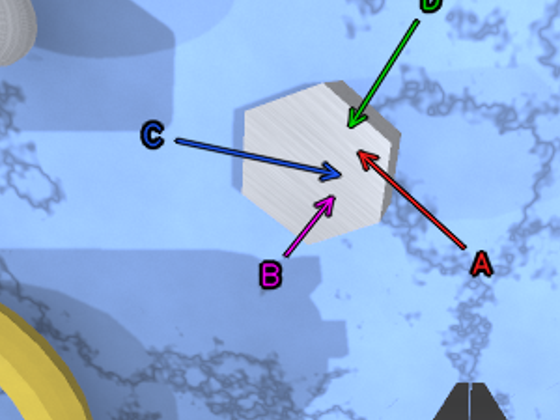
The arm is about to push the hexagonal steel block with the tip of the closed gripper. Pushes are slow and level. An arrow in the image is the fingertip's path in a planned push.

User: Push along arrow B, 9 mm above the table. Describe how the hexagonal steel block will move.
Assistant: It slides, and turns counterclockwise by about 20° (seen from above).

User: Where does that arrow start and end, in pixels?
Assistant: From (286, 255) to (331, 198)
